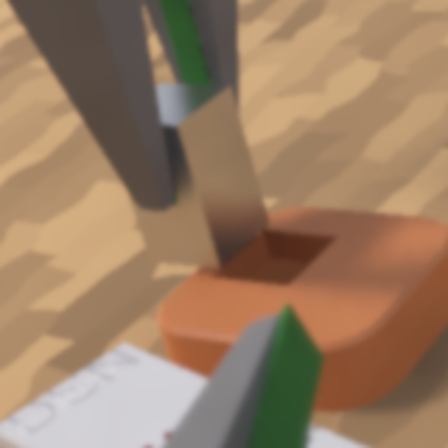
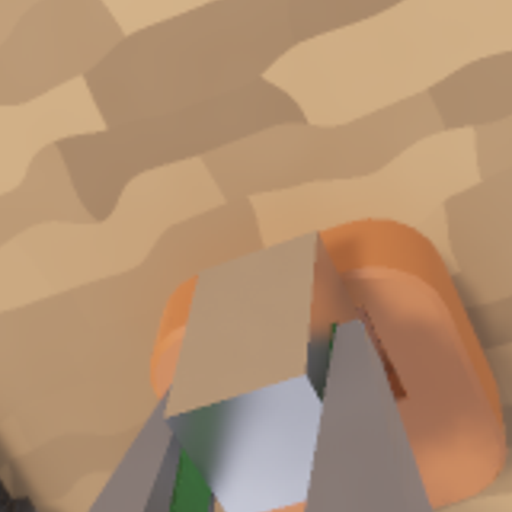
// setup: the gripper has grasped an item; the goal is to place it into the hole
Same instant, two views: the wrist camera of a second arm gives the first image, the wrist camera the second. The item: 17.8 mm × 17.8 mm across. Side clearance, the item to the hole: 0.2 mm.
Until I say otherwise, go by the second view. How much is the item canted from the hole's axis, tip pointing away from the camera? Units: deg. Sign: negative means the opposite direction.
+2

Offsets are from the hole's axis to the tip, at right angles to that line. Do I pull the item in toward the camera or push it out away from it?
Push it out away from the camera, 14 mm.

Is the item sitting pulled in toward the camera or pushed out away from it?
Pulled in toward the camera, 14 mm.

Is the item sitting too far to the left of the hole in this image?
Yes

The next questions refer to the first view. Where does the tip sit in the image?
(210, 242)

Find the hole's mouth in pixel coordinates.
(274, 256)

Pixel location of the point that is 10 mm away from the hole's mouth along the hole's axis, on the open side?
(262, 213)

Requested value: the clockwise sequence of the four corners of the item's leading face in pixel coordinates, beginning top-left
(150, 262), (201, 218), (270, 223), (220, 268)

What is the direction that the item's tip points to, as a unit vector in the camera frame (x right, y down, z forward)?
[0.19, 0.91, 0.38]

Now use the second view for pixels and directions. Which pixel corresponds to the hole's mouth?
(328, 371)

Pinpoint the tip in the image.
(284, 301)

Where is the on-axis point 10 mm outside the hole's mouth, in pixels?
(325, 416)

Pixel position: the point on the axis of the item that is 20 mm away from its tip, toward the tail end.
(273, 390)

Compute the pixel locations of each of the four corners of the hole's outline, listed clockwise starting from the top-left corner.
(246, 344), (361, 307), (406, 397), (297, 430)

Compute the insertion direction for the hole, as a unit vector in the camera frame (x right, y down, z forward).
[0.04, -0.52, 0.85]

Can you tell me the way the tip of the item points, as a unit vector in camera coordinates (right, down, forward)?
[0.04, -0.50, 0.87]

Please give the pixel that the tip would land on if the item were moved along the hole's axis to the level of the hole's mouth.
(284, 293)

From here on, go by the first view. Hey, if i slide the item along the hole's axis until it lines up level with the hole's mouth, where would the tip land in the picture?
(212, 250)

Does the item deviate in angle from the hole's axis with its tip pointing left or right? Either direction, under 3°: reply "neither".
neither
